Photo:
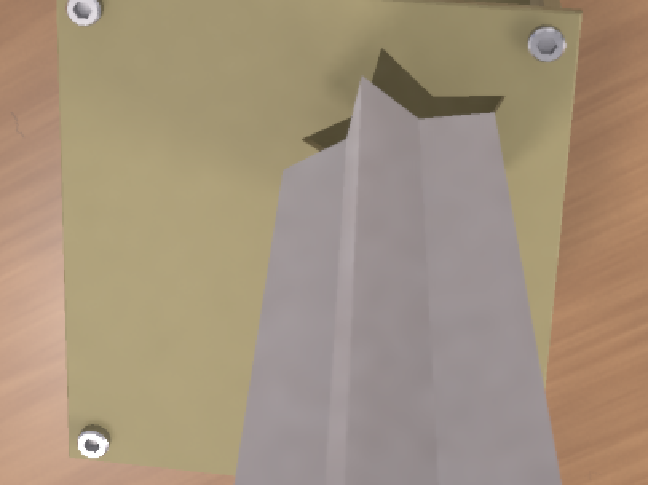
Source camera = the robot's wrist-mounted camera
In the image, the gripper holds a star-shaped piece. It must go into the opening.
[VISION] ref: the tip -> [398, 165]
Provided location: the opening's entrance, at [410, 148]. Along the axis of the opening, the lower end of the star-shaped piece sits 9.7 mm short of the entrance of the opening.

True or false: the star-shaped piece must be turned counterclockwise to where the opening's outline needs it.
False
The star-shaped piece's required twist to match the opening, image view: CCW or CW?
CW
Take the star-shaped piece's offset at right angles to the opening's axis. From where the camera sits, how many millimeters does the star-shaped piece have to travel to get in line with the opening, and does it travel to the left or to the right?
1.7 mm, to the right
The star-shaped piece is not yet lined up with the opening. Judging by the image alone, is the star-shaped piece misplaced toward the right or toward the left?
Toward the left
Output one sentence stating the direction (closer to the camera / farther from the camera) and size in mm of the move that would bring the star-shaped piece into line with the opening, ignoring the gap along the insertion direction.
Move it 1.8 mm farther from the camera.
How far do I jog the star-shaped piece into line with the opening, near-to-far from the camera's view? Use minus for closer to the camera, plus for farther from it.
+1.8 mm
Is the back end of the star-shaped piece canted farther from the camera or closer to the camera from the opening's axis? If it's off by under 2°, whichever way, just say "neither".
farther
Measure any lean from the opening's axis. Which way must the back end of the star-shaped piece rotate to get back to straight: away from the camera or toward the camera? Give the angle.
Toward the camera, 8°
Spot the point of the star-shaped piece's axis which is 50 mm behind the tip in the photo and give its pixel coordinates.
[403, 444]
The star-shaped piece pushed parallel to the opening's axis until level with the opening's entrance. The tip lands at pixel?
[402, 137]
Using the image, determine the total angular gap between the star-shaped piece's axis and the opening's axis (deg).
10°
